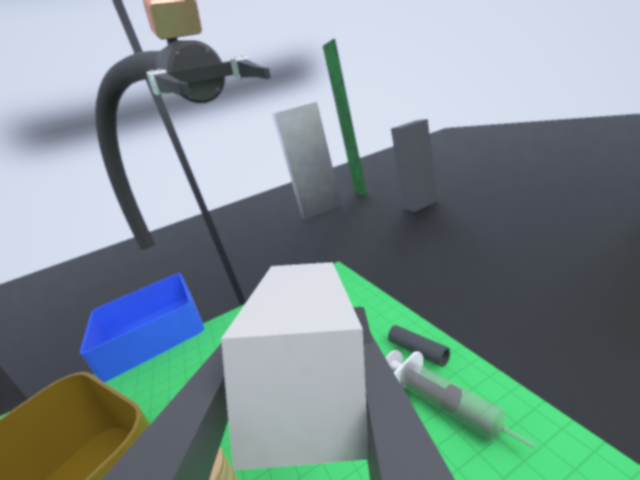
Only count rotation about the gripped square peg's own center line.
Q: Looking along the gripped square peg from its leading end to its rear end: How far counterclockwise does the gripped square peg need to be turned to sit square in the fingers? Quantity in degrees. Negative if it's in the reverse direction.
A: 2
